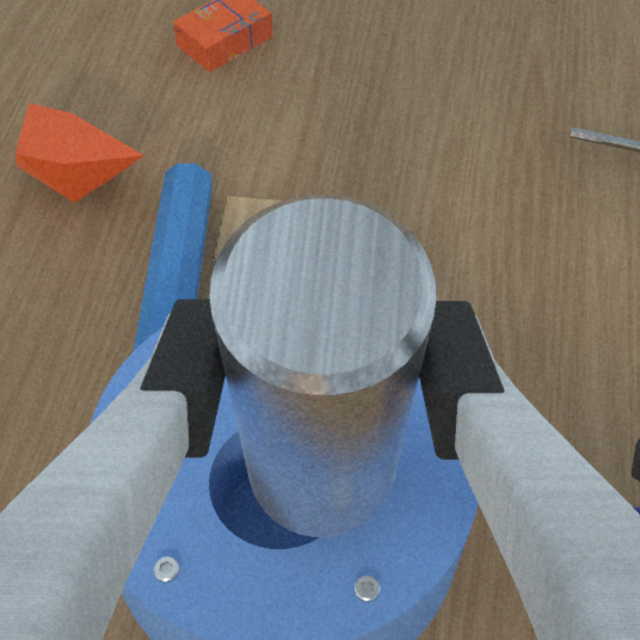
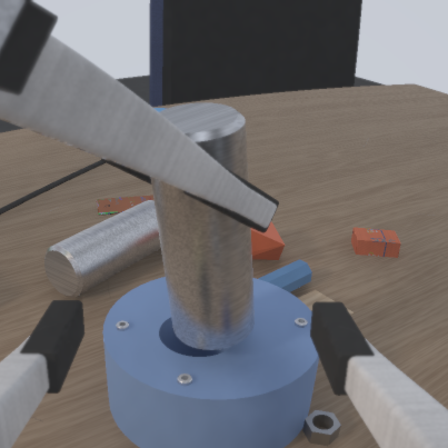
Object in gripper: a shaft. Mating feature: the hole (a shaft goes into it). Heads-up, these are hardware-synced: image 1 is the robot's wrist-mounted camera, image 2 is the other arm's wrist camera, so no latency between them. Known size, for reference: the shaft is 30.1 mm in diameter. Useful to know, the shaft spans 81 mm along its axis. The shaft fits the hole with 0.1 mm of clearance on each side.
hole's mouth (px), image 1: [280, 480]
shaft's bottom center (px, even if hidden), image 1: [321, 466]
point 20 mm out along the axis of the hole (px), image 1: [277, 436]
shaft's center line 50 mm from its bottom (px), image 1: [322, 372]
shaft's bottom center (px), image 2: [214, 326]
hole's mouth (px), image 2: [198, 332]
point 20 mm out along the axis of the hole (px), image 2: [199, 288]
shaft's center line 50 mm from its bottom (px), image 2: [202, 207]
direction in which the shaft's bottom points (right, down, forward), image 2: [0.09, 0.79, 0.61]
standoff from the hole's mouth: 7.9 mm
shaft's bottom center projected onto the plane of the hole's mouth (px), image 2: [213, 343]
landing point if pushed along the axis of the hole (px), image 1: [321, 482]
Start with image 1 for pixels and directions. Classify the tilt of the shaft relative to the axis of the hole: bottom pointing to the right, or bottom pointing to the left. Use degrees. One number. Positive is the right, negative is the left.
1
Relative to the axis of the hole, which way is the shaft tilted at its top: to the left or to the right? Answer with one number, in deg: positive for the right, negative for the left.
-1
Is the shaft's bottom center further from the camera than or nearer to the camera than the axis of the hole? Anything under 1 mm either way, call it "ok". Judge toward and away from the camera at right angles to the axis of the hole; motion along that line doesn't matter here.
ok
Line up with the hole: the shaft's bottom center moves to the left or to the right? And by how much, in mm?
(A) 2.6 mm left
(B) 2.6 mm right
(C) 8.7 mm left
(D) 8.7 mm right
C
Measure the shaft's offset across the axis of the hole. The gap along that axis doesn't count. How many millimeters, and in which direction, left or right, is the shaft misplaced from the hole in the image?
8.7 mm, right
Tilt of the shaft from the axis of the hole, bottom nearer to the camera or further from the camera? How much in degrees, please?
further, 8 degrees
